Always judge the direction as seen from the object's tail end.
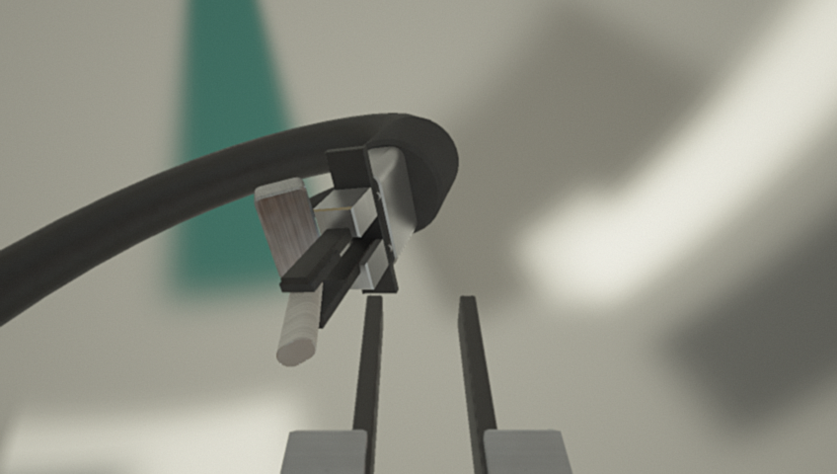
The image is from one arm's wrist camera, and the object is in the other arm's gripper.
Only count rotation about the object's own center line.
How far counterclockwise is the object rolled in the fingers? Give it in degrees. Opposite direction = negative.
-19.8
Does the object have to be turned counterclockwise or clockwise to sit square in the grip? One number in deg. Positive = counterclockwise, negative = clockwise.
19.8
